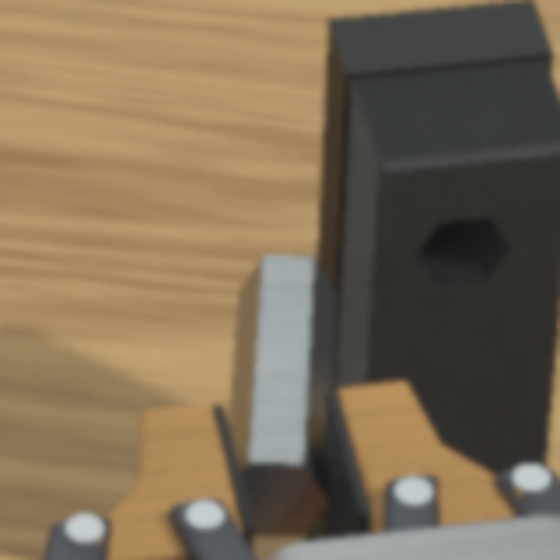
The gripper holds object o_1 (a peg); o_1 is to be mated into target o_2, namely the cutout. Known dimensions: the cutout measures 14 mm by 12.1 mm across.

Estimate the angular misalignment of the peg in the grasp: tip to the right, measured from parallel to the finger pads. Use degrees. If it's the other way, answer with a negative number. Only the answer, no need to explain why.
+13

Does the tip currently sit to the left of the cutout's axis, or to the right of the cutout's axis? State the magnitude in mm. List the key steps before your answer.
Tip at (287, 292), cutout at (462, 252)
Gap along the axis ≈ 3.2 mm
Pushed straight in, it lands at (283, 276)
Its miss has a component of 178.3 px to the left
Scale that way ≈ 7.28 px/mm
Offset = 178.3 / 7.28 = 24.5 mm
=> 24.5 mm left

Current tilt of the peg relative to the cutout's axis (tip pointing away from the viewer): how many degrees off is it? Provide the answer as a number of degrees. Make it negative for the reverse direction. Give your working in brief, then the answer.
Tip at (287, 292)
30 mm back along its center line: (280, 418)
If it were straight, that would be at (331, 445)
The difference has a component of 33.9 px toward the viewer
At about 5.35 px/mm, that's 33.9 / 5.35 = 6.3 mm
Its back end leans asin(6.3 / 30) = 12° that way, so its tip points away from the viewer
=> +12

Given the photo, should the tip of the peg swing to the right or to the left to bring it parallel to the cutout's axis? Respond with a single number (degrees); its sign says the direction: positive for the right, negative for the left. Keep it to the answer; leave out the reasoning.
-10

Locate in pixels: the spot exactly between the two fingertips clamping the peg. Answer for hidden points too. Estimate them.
(271, 457)

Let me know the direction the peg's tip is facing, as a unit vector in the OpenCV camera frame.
[0.04, -0.49, 0.87]

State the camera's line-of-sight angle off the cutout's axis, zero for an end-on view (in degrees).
44

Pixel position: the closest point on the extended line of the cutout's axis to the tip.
(467, 268)

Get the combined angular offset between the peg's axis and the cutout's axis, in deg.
16
